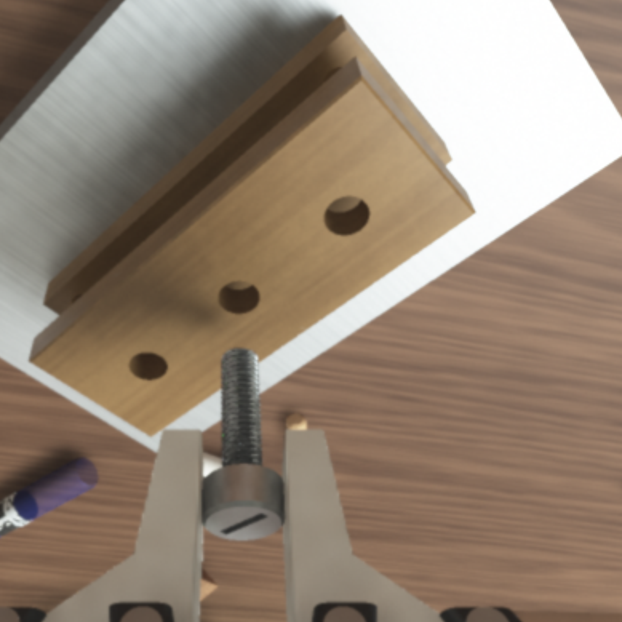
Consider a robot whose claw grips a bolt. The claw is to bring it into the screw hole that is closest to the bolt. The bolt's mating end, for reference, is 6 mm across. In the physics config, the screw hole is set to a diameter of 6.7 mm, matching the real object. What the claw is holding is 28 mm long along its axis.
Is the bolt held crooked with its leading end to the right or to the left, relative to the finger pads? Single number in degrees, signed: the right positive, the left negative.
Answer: -1
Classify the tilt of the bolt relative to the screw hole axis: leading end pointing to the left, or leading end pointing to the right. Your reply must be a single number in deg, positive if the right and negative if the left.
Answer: 0
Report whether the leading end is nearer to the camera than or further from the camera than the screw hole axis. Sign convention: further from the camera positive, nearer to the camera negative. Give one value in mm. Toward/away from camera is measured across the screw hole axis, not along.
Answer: 5.9
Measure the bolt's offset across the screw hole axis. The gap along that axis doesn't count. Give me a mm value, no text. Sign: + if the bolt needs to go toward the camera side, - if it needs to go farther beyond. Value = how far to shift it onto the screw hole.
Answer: 5.9
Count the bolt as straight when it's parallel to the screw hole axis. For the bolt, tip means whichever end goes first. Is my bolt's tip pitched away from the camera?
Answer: No.
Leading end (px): (239, 358)
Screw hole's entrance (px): (239, 297)
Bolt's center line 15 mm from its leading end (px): (241, 439)
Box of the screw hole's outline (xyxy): [218, 281, 260, 313]
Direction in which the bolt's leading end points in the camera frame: [-0.02, -0.80, 0.60]
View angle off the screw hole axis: 39°
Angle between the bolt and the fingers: 8°
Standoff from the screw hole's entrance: 7.8 mm
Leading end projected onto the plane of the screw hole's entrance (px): (238, 325)
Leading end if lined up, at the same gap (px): (240, 330)
